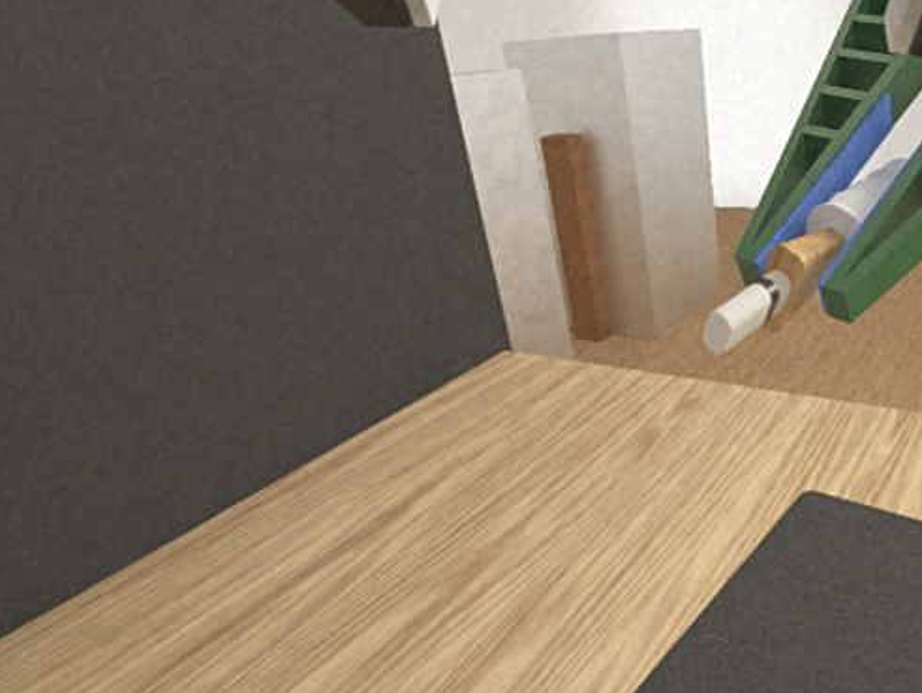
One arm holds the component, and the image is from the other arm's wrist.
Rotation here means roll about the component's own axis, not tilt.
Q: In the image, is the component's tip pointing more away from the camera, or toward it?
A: Toward

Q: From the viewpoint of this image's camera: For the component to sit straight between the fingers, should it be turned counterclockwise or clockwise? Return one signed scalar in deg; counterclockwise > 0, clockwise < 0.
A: +19

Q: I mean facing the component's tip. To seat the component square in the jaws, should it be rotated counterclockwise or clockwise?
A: Counterclockwise

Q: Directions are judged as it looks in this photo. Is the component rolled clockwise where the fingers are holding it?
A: Yes

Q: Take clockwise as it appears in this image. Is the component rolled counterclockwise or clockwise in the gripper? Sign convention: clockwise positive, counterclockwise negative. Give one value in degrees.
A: +19
